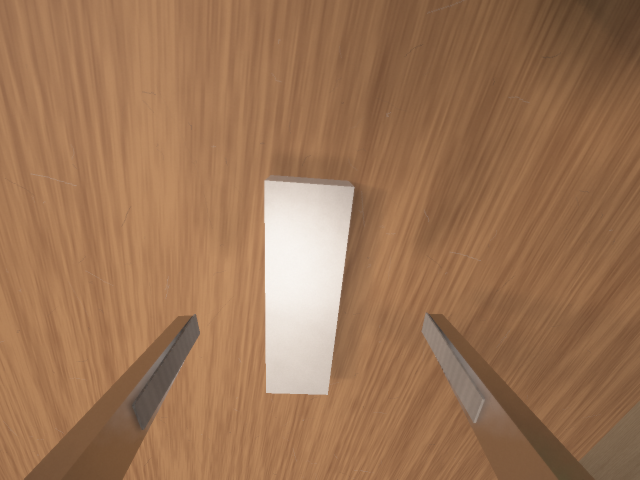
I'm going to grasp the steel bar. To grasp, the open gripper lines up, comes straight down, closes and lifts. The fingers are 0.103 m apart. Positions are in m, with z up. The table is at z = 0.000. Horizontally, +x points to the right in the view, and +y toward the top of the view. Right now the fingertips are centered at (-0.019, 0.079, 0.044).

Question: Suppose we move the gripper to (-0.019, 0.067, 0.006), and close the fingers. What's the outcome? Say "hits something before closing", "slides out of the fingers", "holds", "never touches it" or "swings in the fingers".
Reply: holds

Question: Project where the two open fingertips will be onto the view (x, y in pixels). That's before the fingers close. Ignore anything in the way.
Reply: (228, 295) and (394, 295)

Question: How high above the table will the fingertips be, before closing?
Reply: 0.006 m
